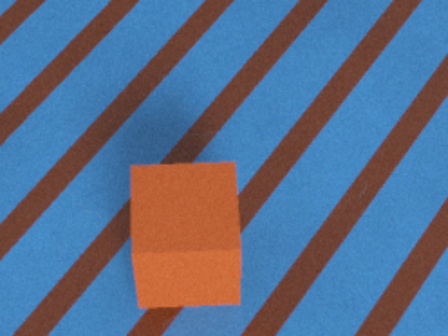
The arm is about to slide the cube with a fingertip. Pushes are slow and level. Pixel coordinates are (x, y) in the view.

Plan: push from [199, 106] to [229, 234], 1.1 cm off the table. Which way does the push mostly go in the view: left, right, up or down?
down

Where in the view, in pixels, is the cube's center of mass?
[186, 236]

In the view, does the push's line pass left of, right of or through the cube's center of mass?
Right of it

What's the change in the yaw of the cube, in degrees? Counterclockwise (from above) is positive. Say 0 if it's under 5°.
-40
